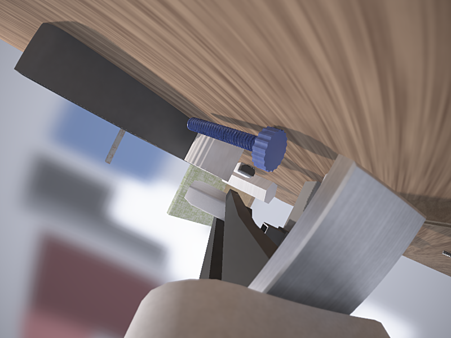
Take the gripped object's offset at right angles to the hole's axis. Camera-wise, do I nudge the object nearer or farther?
farther
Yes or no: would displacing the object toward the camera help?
No
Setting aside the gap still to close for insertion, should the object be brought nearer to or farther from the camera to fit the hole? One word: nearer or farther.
farther
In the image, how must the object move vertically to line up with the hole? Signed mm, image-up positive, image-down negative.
-4 mm
